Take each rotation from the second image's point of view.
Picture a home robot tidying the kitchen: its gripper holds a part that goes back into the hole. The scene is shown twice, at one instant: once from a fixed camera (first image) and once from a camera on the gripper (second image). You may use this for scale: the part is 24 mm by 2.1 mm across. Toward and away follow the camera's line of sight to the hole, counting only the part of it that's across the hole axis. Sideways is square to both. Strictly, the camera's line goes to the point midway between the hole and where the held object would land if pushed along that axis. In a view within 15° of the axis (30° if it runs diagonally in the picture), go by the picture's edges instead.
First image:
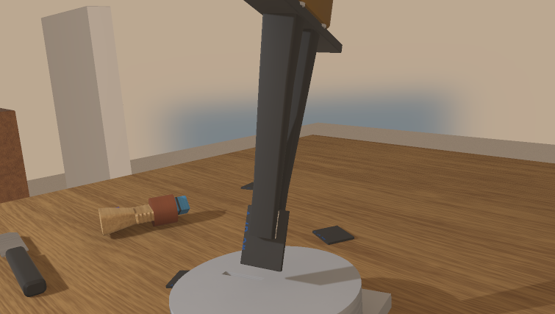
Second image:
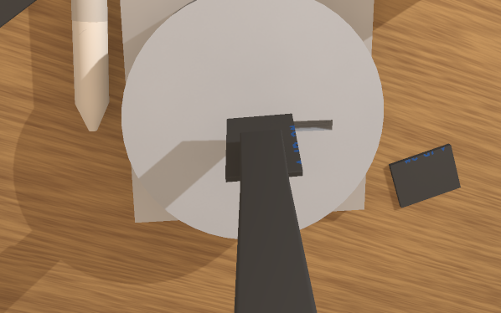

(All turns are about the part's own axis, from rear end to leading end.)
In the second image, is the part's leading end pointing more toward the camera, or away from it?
away
